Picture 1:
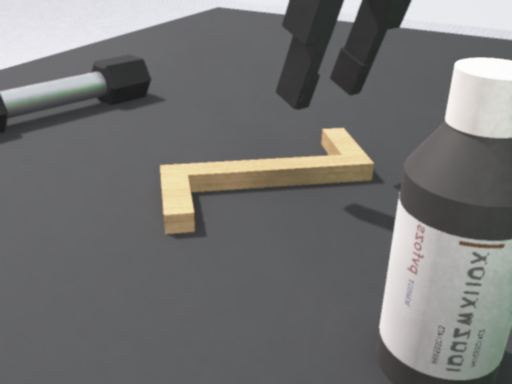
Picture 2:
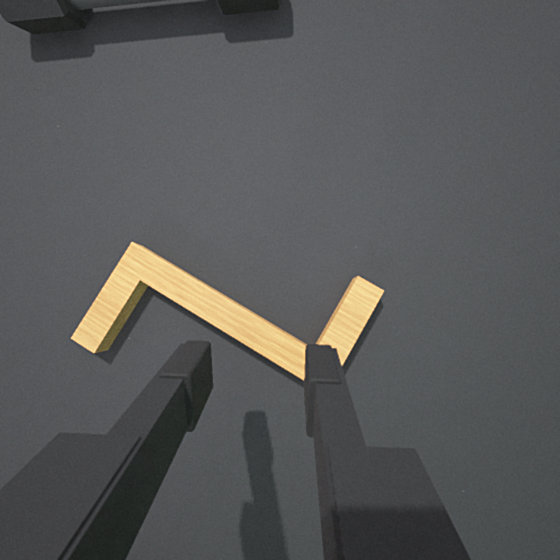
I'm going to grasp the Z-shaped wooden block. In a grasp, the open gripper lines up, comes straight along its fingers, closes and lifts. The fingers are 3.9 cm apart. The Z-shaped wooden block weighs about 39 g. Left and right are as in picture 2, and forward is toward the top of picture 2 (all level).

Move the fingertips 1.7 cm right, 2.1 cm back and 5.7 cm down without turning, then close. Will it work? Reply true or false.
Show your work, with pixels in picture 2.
Open fingertips: (265, 381) and (329, 383)
Their height above the table: 1.0 cm
Way in: a finger hits the Z-shaped wooden block at (330, 385).
Answer: false

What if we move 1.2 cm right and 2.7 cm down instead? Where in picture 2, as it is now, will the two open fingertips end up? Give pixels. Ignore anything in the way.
(250, 354) and (325, 357)

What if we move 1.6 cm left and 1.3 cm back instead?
(174, 397) and (266, 400)

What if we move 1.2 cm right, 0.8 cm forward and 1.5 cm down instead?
(247, 341) and (329, 344)

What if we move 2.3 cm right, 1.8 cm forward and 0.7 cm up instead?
(266, 324) and (363, 327)

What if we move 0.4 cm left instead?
(204, 365) and (295, 368)

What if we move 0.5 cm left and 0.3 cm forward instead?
(201, 358) and (292, 362)

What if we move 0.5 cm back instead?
(212, 376) and (304, 380)

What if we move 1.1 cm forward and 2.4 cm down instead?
(226, 333) and (302, 335)
